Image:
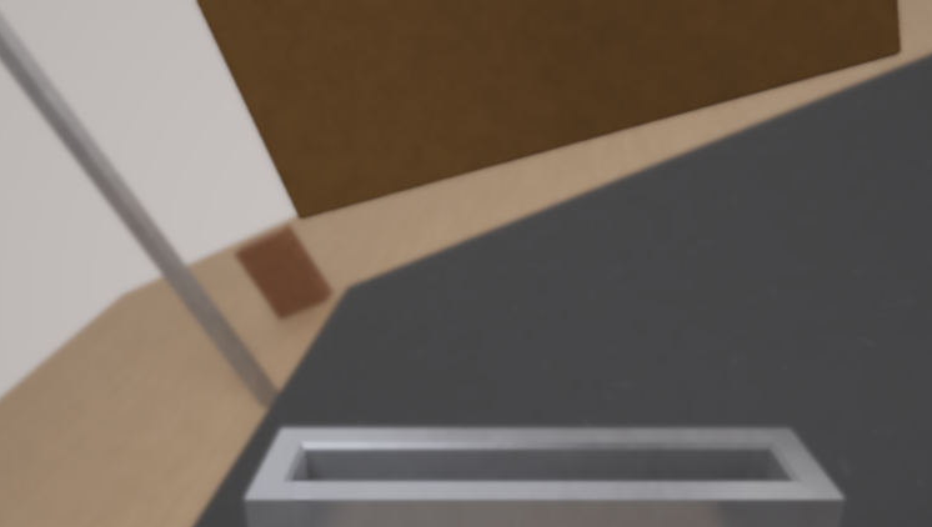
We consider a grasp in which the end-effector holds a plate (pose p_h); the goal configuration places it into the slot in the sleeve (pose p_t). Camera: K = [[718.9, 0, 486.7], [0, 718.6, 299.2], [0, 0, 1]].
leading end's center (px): (567, 137)
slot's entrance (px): (539, 461)
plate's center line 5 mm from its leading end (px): (548, 67)
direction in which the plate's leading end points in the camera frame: [0.31, 0.85, 0.43]
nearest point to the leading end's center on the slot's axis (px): (549, 133)
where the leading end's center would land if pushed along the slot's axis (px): (554, 474)
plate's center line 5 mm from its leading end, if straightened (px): (570, 63)
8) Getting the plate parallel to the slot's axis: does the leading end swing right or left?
left
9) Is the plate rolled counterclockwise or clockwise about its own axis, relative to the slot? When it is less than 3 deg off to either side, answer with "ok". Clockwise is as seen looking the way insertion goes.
clockwise
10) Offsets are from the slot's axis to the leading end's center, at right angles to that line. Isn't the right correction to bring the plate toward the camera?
No
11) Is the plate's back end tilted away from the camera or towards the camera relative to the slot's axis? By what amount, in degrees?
8 deg towards
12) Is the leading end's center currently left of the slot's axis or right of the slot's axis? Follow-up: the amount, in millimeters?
1.3 mm right
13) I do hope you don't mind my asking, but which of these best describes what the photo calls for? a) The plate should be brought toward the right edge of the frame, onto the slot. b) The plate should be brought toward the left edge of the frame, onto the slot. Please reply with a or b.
b
